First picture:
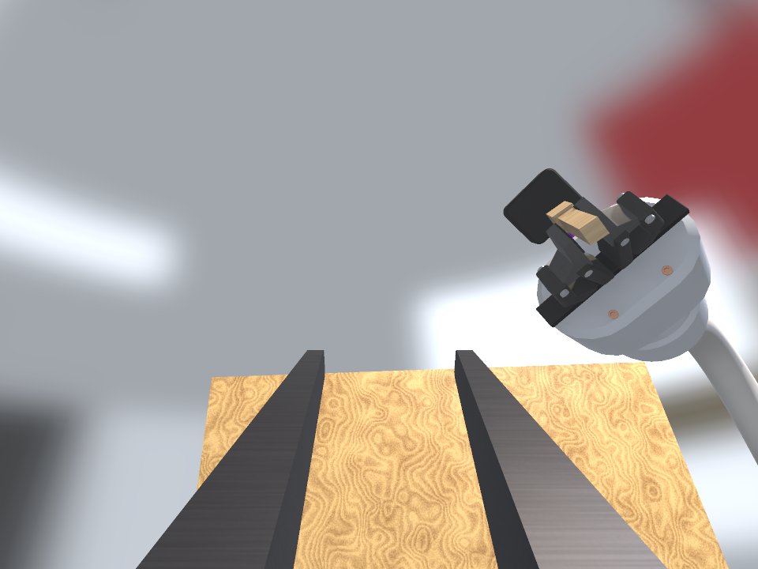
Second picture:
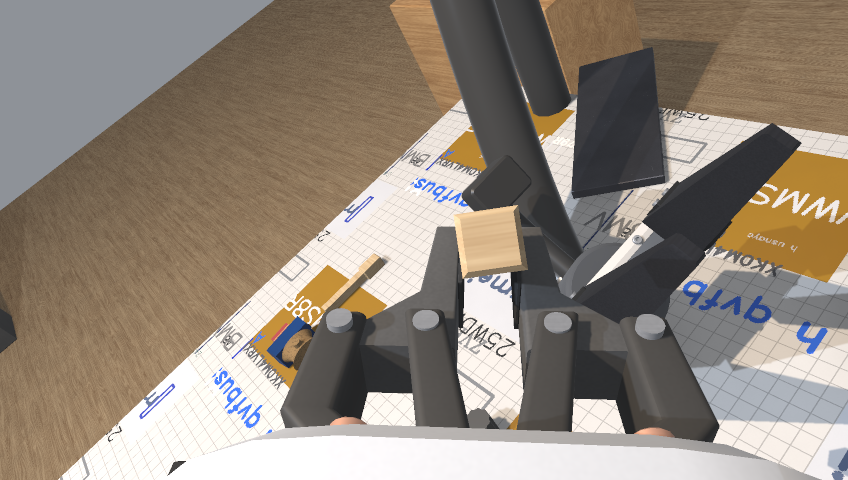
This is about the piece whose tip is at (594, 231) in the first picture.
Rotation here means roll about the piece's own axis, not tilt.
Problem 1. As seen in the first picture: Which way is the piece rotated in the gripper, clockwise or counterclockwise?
Clockwise
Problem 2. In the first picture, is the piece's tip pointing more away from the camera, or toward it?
Toward
